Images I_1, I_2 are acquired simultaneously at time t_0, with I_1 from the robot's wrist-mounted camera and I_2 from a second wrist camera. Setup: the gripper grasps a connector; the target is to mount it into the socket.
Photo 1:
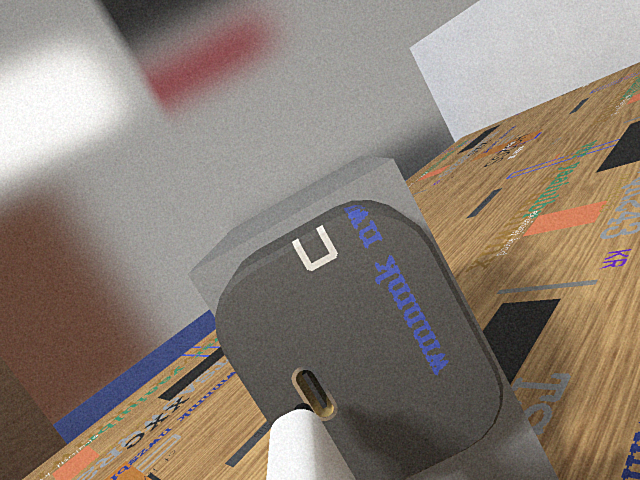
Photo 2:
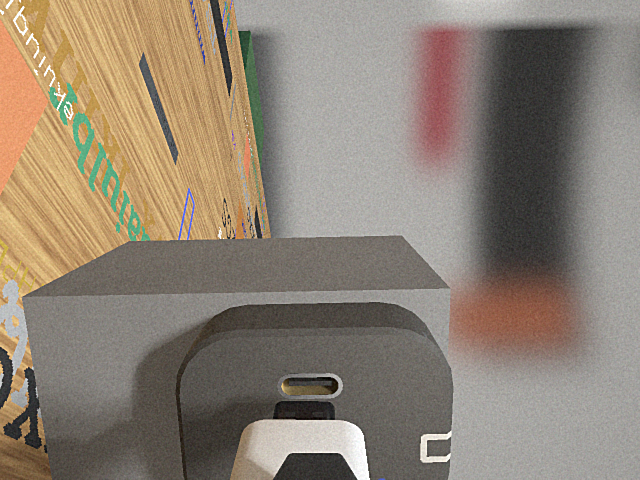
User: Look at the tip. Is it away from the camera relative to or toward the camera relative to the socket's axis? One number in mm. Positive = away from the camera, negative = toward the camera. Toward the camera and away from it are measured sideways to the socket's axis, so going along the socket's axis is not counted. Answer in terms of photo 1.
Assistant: 0.9
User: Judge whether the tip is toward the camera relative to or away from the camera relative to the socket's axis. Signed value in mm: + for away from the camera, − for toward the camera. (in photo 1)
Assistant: 0.9
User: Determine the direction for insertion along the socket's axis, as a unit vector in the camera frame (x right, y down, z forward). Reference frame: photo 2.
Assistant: [0.00, -0.22, 0.98]
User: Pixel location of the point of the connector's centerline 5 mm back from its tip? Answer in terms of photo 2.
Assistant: x=303, y=431
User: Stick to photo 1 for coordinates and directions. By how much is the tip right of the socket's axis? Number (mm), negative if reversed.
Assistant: -0.4
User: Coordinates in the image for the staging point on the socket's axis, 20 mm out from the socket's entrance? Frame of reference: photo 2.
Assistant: x=307, y=477
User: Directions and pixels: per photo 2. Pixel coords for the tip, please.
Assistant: x=304, y=408
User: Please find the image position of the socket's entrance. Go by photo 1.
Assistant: x=314, y=393
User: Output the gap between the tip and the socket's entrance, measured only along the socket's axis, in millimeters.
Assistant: 7.3 mm
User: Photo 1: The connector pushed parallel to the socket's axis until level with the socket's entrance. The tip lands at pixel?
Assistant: x=312, y=399
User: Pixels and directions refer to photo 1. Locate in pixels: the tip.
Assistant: x=312, y=426
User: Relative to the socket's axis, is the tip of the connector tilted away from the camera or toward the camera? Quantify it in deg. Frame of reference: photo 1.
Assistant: 0°
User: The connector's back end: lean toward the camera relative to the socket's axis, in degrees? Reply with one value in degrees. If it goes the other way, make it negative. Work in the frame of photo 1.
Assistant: 0
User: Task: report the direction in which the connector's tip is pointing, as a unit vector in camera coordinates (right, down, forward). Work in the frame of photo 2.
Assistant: [0.01, -0.25, 0.97]
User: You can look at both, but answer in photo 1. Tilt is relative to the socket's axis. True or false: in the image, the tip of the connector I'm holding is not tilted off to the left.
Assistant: False
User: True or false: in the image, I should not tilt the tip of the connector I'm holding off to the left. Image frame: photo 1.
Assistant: True
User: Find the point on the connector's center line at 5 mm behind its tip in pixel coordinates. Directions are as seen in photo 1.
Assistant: x=314, y=449
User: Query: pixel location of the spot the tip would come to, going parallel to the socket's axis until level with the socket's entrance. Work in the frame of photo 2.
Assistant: x=305, y=381
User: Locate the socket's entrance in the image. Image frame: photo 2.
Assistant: x=310, y=386
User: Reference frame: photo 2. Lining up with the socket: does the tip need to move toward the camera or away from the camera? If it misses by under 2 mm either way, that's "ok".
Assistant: ok
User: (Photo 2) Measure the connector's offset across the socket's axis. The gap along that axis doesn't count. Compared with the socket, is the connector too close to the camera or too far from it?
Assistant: Too close
